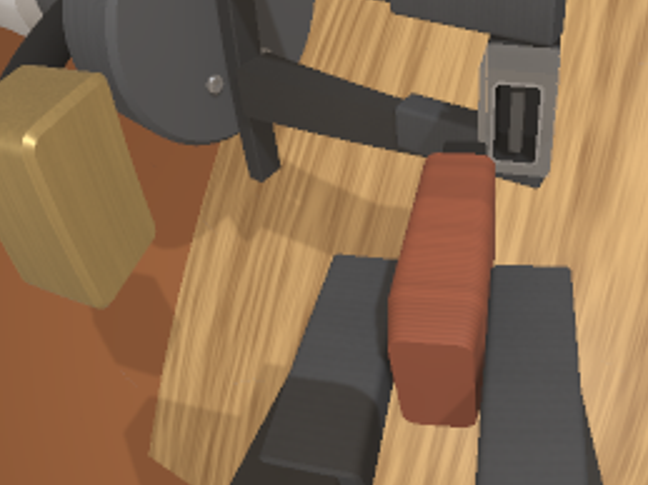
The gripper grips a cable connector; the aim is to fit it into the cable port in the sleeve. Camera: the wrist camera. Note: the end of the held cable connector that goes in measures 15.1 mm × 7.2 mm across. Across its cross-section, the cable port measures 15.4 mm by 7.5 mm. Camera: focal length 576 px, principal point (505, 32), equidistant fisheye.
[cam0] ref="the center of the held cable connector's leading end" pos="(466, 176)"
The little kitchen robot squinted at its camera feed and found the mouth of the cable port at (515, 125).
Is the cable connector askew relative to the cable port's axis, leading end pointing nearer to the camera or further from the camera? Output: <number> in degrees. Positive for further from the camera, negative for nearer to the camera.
3
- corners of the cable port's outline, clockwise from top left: (495, 84), (541, 88), (534, 163), (492, 159)
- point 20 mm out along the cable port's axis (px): (503, 201)
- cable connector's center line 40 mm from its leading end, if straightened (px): (416, 365)
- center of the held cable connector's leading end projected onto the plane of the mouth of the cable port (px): (468, 167)

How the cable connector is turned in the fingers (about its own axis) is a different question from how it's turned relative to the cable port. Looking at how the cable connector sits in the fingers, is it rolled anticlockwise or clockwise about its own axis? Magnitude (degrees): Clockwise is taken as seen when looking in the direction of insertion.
0 degrees

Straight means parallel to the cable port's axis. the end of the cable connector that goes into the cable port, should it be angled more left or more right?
right

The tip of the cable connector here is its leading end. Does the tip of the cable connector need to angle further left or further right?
Further right

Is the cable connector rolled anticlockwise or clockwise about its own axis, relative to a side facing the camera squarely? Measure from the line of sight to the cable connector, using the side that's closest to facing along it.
anticlockwise
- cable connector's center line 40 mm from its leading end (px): (438, 361)
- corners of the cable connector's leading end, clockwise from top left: (444, 139), (486, 141), (486, 210), (447, 209)

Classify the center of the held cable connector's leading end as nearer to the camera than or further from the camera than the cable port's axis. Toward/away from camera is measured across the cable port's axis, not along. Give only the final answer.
further

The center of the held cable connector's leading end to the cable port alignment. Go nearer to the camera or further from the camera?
nearer
